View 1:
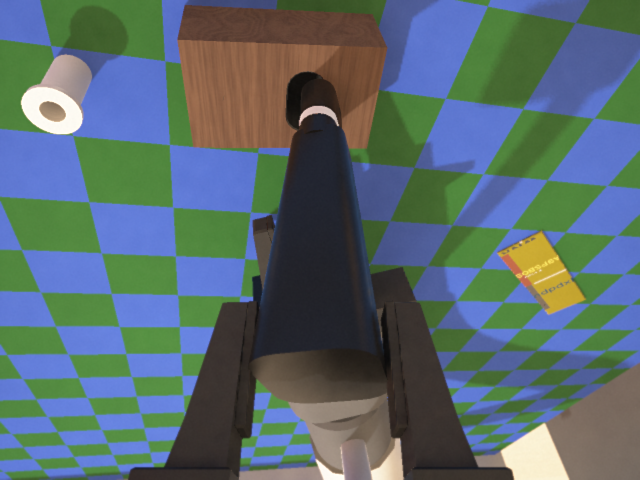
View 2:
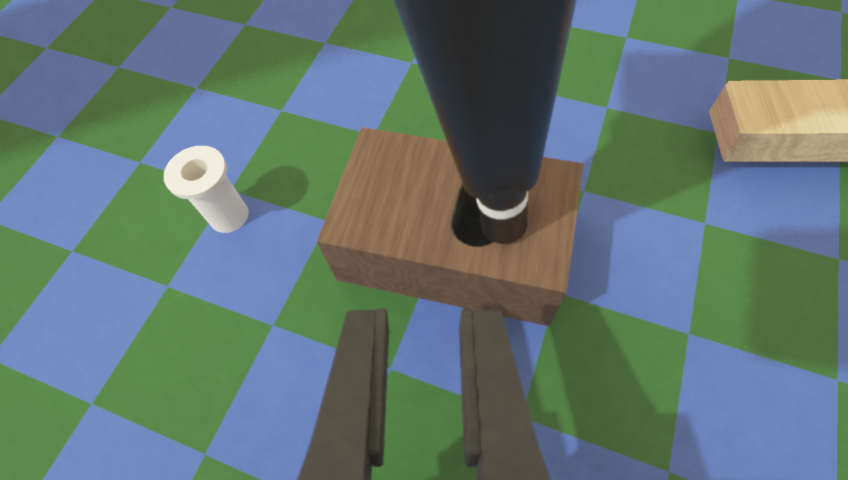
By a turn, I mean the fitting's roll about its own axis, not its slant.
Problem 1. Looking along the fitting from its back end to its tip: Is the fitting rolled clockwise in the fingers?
No
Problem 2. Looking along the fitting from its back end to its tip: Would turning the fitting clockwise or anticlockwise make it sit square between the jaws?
Clockwise
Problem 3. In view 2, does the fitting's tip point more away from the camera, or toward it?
Away
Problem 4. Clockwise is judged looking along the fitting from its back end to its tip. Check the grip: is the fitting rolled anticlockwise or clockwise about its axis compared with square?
Anticlockwise
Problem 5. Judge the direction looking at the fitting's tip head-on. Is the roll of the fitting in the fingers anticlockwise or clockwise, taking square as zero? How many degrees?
Clockwise, 13°
